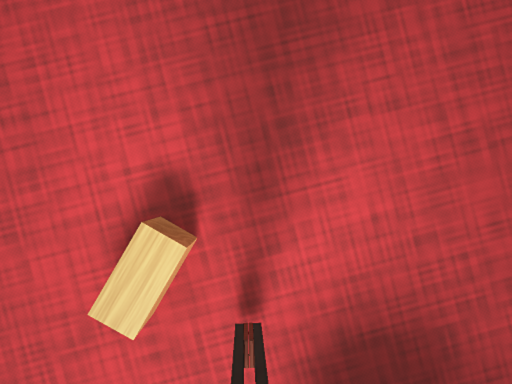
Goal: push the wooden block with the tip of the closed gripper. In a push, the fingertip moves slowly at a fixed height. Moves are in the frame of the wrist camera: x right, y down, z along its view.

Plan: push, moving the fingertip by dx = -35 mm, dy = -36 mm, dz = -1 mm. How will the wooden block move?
It slides, and turns counterclockwise by about 30° (seen from above).
